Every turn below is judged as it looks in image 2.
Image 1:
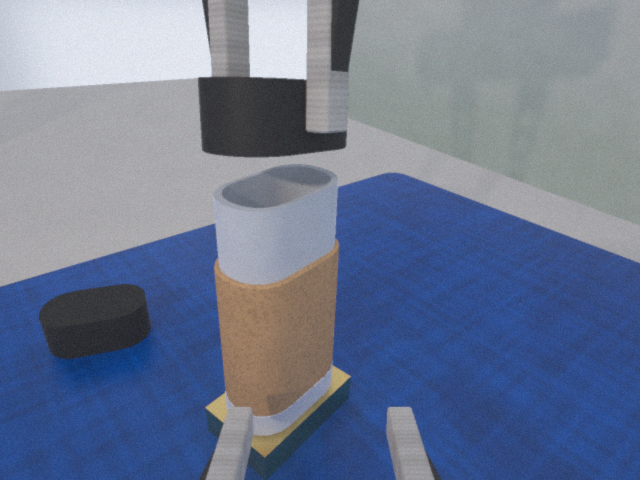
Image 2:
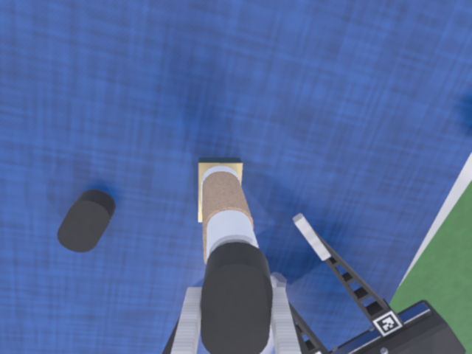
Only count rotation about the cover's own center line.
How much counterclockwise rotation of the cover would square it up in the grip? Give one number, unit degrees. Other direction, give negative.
3
